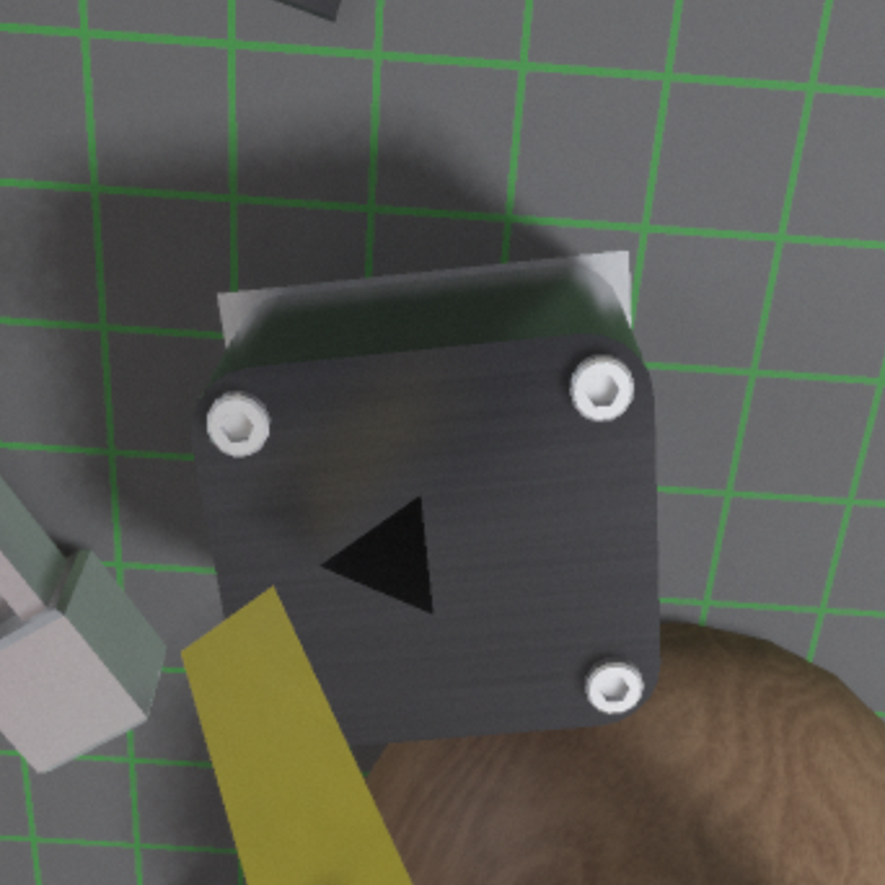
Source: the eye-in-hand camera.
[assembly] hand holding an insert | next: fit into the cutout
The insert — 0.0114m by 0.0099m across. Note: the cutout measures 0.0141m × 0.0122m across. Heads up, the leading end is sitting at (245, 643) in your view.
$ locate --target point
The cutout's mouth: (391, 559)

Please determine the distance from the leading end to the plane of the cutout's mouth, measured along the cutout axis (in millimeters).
20 mm
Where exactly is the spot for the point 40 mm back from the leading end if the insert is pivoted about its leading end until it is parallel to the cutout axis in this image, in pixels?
(182, 853)
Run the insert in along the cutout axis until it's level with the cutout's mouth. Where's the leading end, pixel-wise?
(268, 569)
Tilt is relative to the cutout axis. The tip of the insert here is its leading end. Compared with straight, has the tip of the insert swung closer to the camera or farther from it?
farther
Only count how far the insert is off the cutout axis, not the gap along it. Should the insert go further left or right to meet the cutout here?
right
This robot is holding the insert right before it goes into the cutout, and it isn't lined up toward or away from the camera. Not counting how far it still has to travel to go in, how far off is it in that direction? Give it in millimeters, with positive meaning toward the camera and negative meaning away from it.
-4 mm
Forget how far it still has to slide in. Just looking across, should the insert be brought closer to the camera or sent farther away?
closer
